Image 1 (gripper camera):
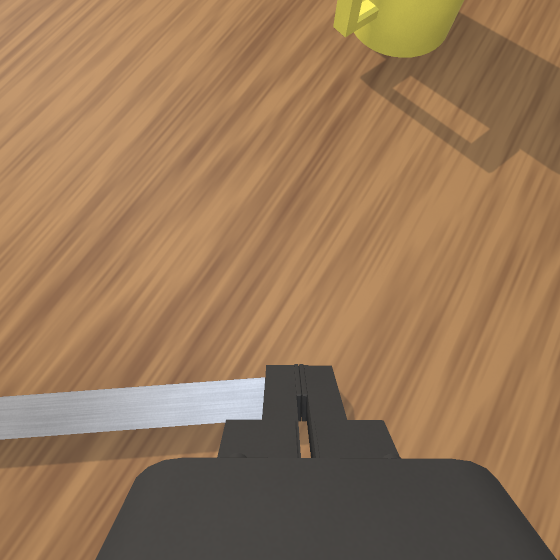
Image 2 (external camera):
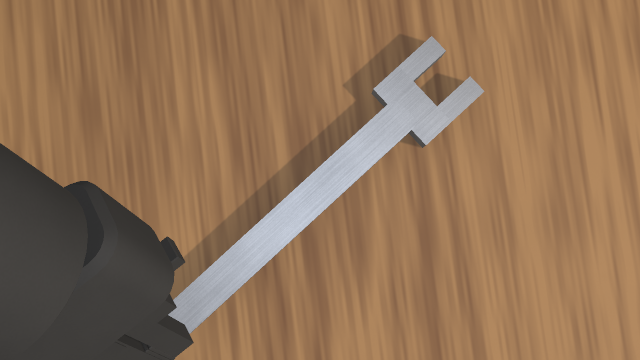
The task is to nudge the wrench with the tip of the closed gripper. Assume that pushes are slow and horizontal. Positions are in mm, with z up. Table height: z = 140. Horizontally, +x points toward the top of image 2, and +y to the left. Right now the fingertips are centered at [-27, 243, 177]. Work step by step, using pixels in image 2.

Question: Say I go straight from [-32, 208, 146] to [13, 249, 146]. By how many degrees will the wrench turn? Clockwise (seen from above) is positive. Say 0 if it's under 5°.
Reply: Center of mass: [318, 192]
Path: [249, 348] to [173, 263]
Looking along the push, its line passes 83 mm left of the center of mass.
Pushing on the left turns it clockwise.
Answer: 19
